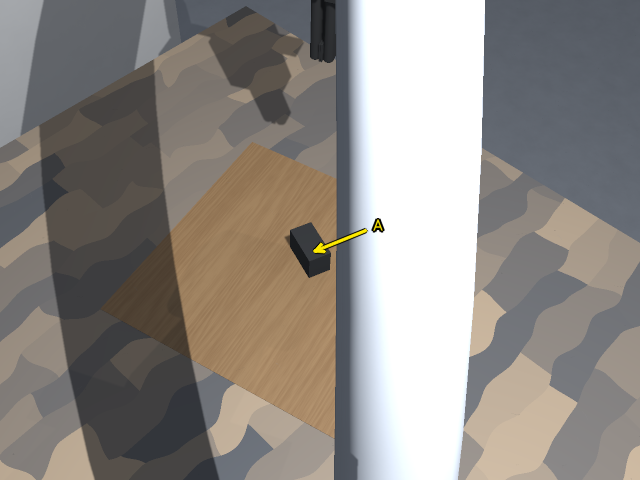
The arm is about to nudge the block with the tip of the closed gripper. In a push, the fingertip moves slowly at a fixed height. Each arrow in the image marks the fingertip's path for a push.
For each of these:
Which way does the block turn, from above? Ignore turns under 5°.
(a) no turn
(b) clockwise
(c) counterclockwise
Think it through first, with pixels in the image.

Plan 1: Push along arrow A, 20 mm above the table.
Center of mass: [310, 249]
Path: [365, 230] to [315, 250]
Looking along the push, its line passes 8 mm left of the center of mass.
Pushing on the left turns it clockwise.
Answer: b
